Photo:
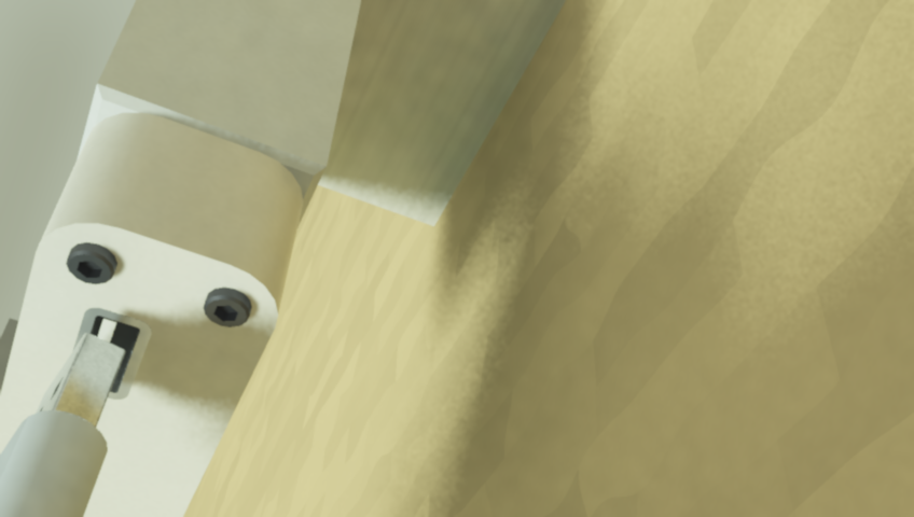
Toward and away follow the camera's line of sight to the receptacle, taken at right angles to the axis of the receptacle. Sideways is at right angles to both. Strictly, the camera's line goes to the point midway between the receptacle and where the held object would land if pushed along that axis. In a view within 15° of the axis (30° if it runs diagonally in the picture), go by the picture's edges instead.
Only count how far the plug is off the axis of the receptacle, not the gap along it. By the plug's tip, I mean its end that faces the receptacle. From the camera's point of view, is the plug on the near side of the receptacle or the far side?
The near side.
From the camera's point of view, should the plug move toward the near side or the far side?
Toward the far side.
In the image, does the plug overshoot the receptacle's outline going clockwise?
Yes.
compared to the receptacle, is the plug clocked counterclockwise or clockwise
clockwise
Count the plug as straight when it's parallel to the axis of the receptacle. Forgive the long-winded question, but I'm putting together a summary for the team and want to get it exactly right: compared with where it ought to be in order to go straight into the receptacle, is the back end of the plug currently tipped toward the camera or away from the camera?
Toward
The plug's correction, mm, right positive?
2 mm
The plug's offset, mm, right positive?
-2 mm
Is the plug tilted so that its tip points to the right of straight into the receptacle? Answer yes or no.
yes
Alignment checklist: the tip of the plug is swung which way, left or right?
right
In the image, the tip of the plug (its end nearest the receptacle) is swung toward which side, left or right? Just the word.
right
